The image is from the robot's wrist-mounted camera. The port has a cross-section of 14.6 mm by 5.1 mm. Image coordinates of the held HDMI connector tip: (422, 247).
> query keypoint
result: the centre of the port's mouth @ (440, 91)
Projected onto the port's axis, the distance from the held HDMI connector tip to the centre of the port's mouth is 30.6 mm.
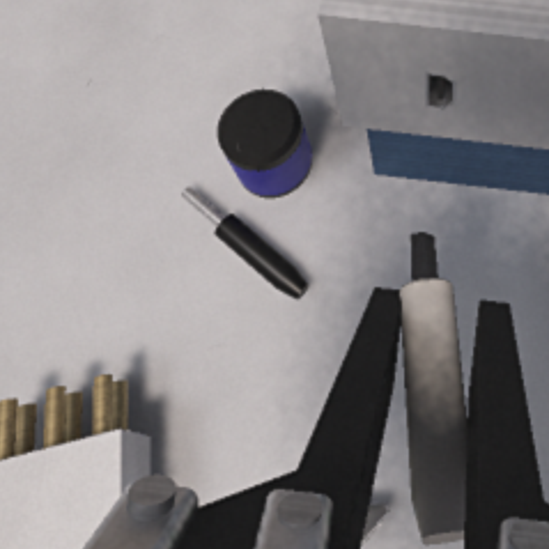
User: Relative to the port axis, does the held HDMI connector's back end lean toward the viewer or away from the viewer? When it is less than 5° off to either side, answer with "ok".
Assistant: toward
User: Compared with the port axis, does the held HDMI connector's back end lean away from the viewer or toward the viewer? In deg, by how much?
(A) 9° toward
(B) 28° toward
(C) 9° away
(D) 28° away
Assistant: A
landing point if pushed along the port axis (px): (441, 101)
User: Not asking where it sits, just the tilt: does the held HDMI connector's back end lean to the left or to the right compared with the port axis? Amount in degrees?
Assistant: 12° right
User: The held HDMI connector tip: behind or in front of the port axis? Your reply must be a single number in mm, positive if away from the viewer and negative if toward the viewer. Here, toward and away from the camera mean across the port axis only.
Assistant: 4.6
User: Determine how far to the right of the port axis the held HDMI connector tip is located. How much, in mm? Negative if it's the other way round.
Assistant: 0.6
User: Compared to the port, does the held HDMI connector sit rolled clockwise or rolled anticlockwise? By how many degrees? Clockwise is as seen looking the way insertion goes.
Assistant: 1° clockwise
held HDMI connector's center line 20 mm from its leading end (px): (431, 358)
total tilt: 15°
